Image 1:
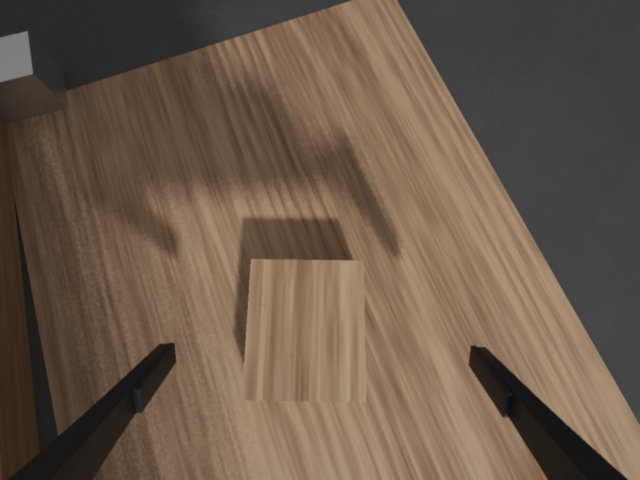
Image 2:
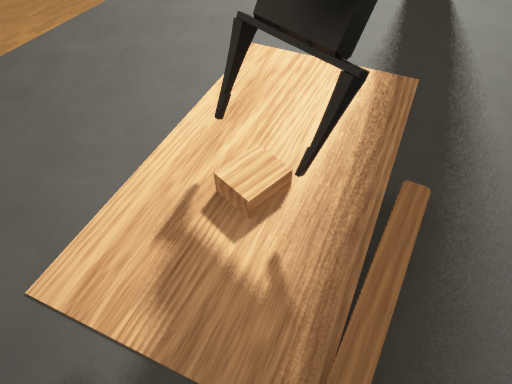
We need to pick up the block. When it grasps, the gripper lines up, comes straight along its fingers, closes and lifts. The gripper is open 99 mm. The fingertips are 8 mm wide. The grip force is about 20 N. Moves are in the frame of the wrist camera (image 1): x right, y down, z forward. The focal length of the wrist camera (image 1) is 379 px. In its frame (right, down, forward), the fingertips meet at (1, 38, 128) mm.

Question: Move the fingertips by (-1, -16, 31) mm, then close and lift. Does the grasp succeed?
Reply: Yes

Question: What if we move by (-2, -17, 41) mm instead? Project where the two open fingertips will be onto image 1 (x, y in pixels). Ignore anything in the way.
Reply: (205, 286) and (427, 288)
